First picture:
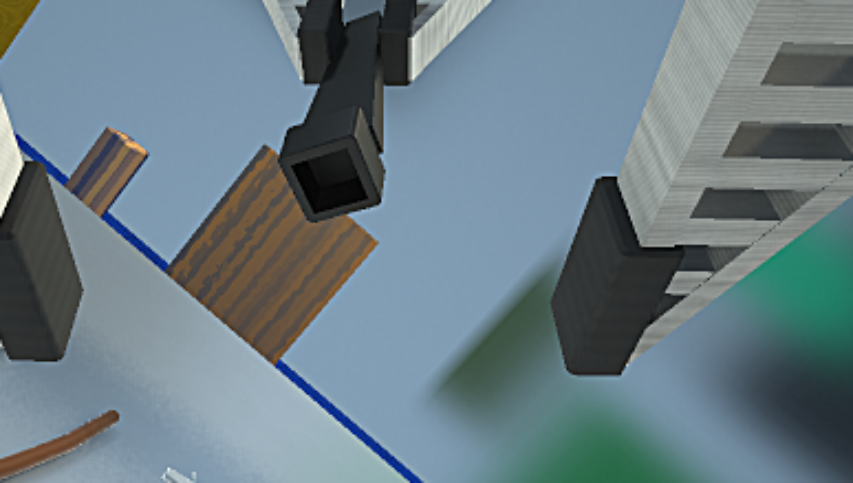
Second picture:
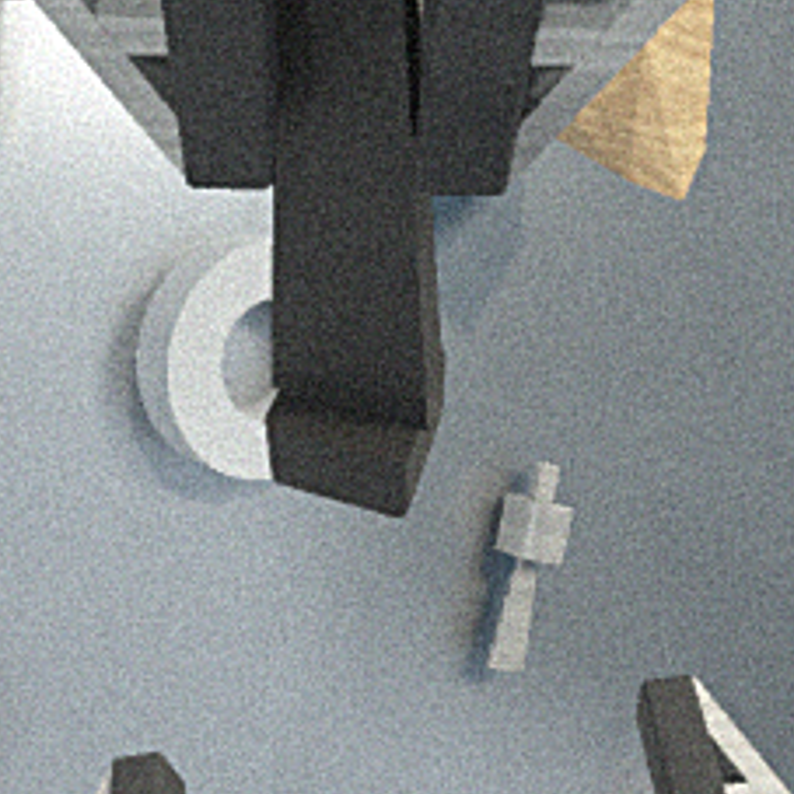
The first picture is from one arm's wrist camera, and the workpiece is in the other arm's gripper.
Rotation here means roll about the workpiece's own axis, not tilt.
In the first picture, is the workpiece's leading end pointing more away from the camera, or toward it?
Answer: toward
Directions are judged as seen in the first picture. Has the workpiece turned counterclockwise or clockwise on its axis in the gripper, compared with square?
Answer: counterclockwise
